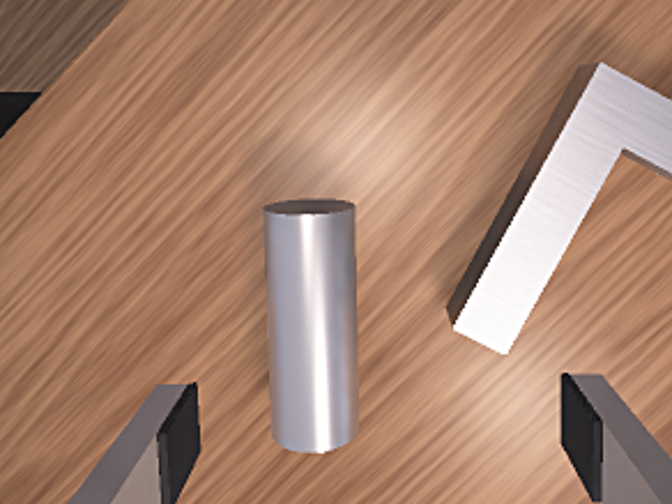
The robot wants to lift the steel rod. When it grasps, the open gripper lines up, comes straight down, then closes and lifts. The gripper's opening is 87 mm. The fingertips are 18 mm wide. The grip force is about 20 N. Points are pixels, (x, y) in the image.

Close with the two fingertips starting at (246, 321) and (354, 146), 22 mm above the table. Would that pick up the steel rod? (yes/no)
no
